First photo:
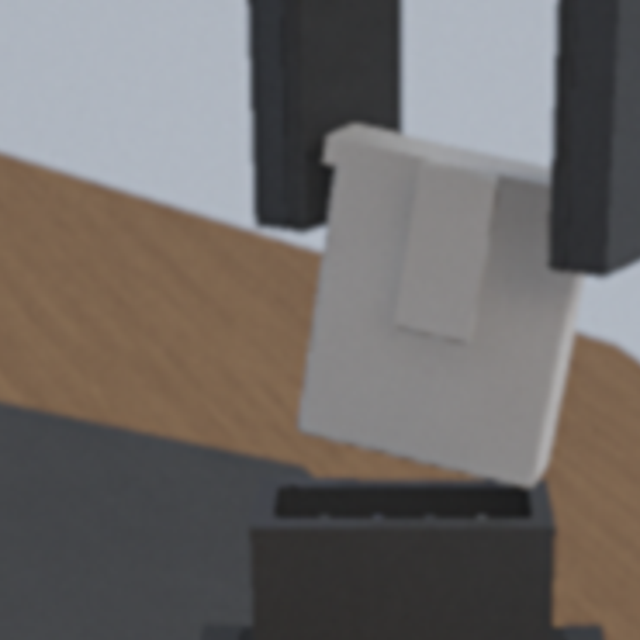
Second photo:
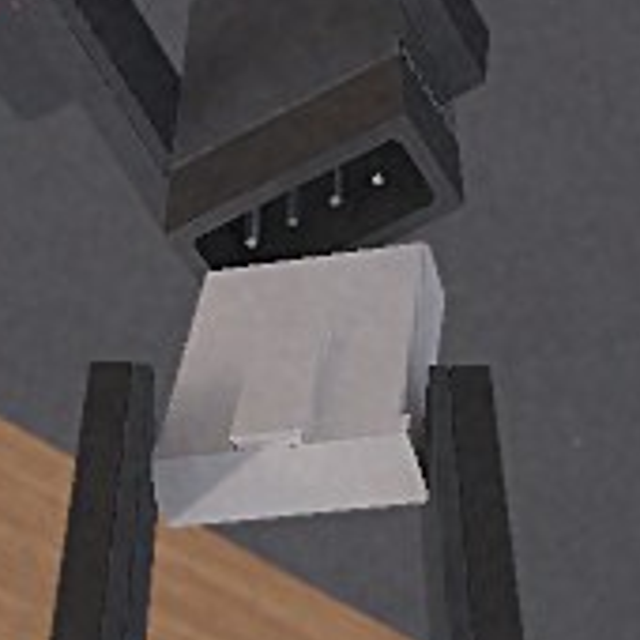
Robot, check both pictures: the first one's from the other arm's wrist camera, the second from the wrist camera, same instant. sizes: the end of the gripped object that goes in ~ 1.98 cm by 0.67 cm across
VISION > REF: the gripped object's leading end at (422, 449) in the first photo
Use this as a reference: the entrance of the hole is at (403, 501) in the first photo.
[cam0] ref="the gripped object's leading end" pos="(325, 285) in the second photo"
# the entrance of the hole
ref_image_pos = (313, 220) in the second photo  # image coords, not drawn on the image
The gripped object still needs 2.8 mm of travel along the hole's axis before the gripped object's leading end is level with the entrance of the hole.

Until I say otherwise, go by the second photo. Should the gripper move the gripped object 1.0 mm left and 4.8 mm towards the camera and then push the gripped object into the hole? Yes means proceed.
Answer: No. Swing the gripped object's tail end 8° right and 5° towards the camera, pivoting on its leading end. Turn it 15° counterclockwise, as seen from its tail end. Then make that move, and slide it straight in.

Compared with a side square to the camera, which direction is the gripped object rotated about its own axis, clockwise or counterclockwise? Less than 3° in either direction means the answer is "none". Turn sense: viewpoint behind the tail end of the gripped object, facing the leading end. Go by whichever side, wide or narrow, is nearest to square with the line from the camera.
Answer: Counterclockwise

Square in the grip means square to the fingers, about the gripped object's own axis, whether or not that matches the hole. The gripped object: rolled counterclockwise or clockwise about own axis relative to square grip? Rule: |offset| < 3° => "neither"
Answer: Counterclockwise
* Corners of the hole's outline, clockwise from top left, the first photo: (278, 485), (528, 485), (534, 519), (272, 518)
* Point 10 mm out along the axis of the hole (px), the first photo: (403, 381)
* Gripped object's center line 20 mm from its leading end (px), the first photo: (465, 208)
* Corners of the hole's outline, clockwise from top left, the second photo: (189, 241), (397, 136), (439, 200), (234, 301)
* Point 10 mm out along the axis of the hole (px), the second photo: (313, 287)
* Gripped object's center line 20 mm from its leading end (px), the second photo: (291, 447)
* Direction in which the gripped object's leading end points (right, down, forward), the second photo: [0.13, -0.64, 0.76]
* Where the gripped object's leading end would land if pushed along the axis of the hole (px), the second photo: (325, 267)
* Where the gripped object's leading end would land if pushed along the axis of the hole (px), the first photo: (422, 481)

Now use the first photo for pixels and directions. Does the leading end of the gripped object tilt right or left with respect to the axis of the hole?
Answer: Left

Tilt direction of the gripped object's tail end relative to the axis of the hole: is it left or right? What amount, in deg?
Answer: Right, 9°
